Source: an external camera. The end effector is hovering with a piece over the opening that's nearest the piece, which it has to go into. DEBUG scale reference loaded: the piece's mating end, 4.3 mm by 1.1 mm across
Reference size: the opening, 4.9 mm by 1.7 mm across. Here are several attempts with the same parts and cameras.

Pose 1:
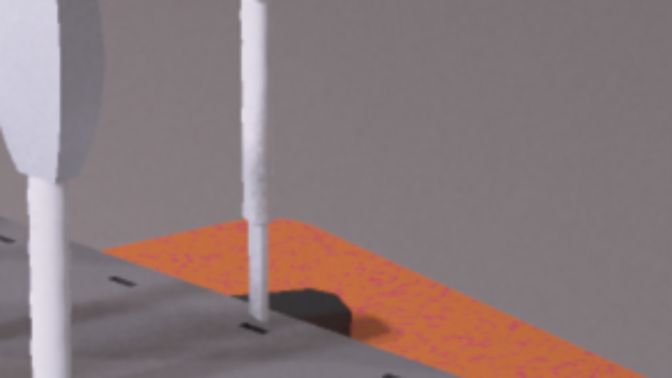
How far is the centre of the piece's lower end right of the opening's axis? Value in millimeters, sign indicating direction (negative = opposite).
+0.6
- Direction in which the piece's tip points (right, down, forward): [0.03, 0.91, 0.40]

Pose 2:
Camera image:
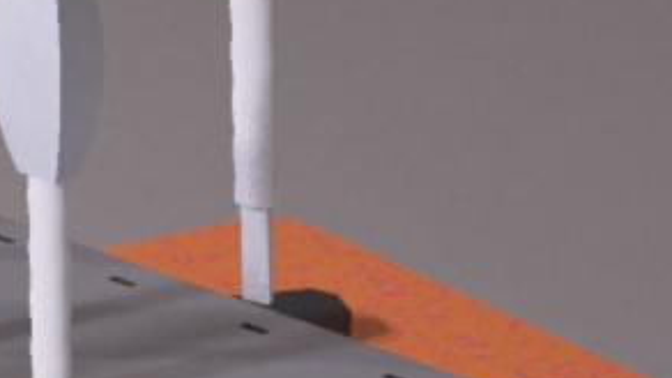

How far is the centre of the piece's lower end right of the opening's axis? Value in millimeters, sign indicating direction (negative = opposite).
+0.4
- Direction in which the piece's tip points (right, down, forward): [0.04, 0.89, 0.46]

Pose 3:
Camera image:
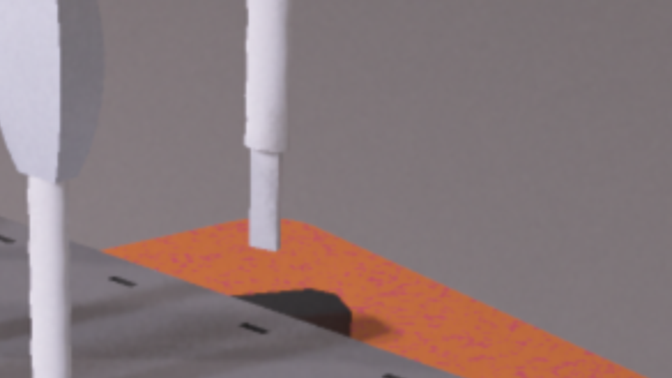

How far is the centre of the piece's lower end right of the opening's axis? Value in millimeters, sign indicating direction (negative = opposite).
+1.3
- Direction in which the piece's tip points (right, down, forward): [0.01, 0.90, 0.43]

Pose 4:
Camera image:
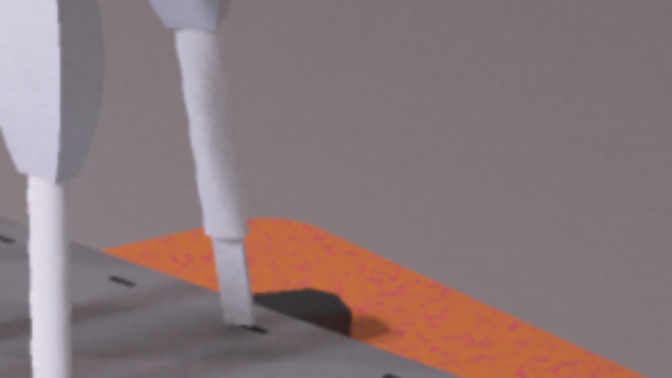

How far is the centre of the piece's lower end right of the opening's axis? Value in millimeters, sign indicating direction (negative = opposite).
-1.9
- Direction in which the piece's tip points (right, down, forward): [0.15, 0.82, 0.56]

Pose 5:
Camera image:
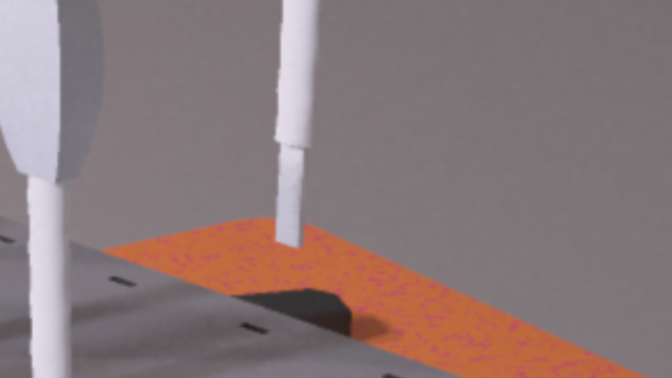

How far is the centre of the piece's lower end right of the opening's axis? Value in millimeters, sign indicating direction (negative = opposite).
+4.5
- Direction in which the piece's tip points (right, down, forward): [-0.03, 0.93, 0.38]

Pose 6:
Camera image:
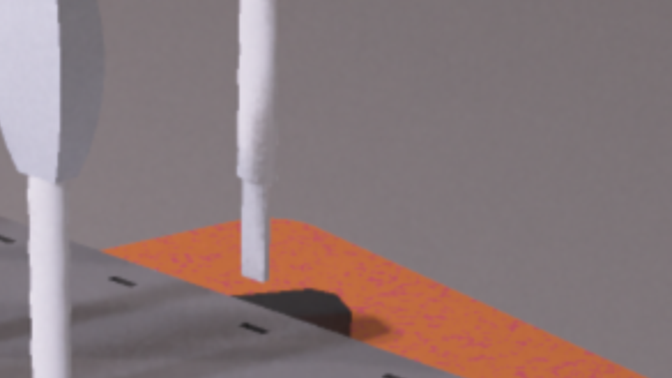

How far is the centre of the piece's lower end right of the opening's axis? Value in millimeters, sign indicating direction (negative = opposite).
0.0
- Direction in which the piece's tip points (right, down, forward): [0.01, 0.90, 0.43]

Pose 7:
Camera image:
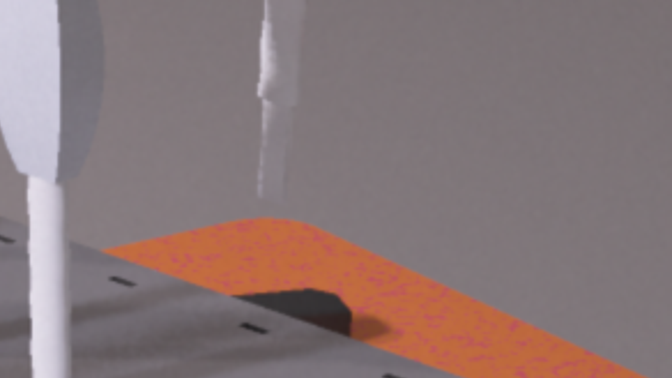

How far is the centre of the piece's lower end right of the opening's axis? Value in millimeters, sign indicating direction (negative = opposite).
+2.1
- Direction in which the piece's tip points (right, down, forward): [-0.03, 0.87, 0.50]

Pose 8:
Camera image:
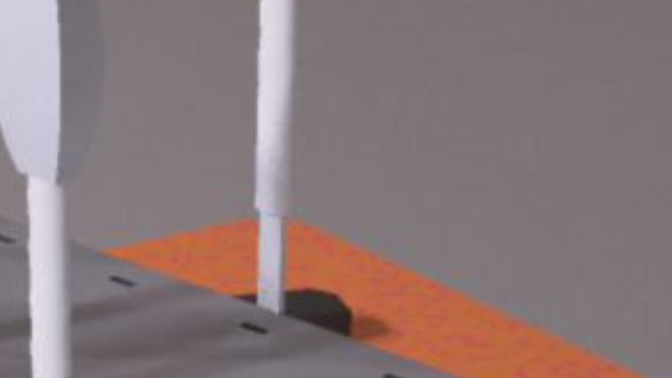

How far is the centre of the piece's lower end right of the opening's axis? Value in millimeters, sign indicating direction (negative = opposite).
+2.2
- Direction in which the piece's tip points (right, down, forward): [0.00, 0.90, 0.43]
